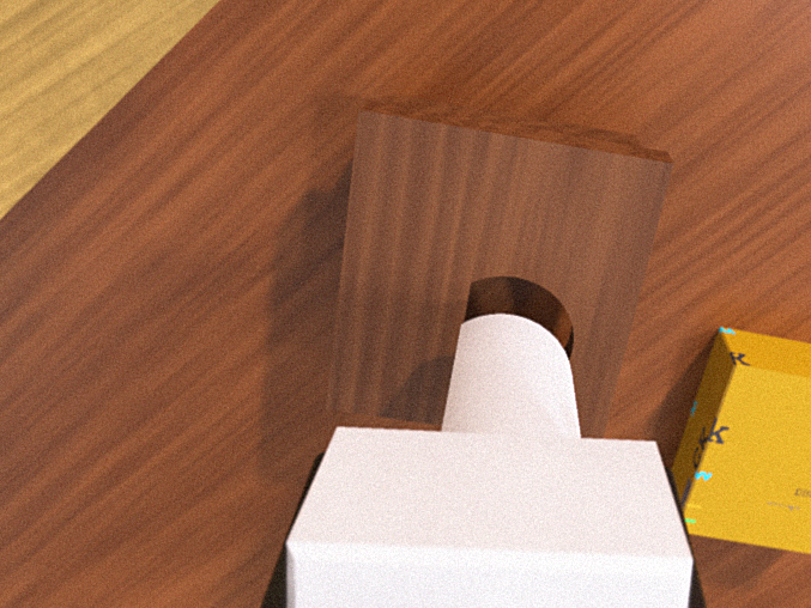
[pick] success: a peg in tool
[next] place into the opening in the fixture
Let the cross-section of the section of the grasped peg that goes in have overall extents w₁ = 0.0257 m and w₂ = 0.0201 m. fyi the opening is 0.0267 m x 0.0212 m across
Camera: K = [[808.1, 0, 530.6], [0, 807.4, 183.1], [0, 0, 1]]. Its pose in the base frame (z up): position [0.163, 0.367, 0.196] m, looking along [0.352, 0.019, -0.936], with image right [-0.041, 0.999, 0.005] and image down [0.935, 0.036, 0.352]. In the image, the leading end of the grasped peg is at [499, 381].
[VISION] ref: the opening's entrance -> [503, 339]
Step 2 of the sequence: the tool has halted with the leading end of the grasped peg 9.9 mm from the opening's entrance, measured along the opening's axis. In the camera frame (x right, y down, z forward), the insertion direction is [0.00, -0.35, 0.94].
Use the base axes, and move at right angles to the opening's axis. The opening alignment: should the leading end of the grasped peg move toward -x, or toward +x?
-x
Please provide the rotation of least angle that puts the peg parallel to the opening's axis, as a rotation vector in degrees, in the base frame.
[0, 9, 0]
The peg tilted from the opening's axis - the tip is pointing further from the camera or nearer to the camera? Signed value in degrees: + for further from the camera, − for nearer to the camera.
9
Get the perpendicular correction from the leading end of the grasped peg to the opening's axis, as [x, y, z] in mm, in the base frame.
[-2.7, 0.2, 0.0]
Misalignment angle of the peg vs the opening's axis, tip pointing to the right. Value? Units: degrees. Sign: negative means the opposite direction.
0
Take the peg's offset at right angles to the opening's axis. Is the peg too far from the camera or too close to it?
Too far from the camera, by 2.7 mm.
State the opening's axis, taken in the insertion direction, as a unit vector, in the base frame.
[0.00, 0.00, -1.00]
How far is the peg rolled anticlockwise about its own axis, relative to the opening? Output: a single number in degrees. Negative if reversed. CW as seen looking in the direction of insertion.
7
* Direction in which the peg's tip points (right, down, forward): [-0.01, -0.21, 0.98]
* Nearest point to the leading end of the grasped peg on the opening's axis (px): [501, 369]
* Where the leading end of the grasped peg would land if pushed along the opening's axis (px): [501, 351]
